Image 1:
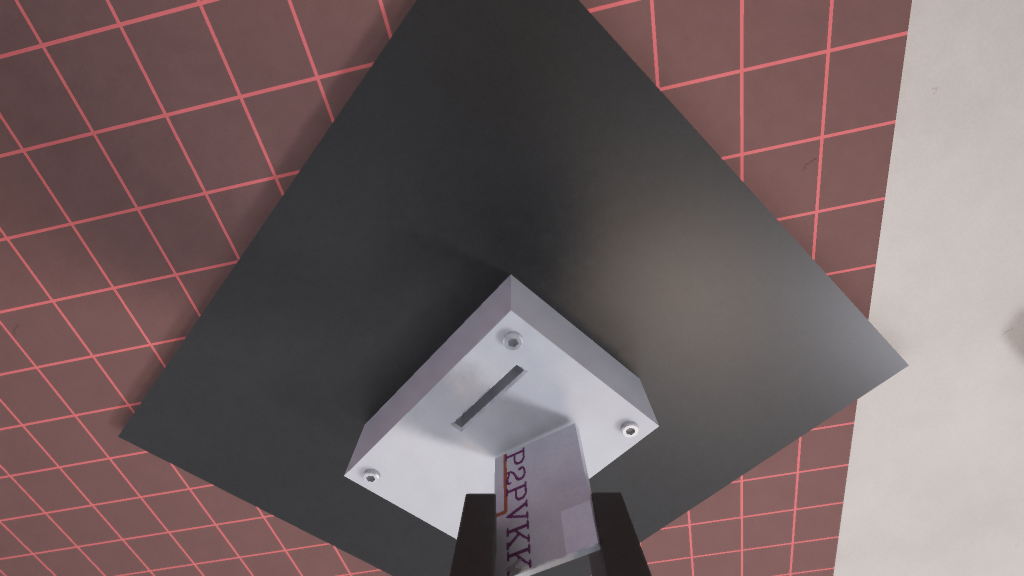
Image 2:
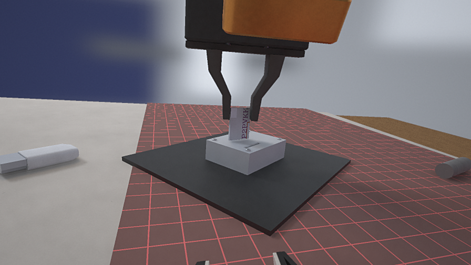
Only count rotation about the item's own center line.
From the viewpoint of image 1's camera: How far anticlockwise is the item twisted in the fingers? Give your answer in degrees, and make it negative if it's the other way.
31

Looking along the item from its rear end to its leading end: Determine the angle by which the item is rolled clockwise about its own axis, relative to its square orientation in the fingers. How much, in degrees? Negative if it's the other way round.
-31
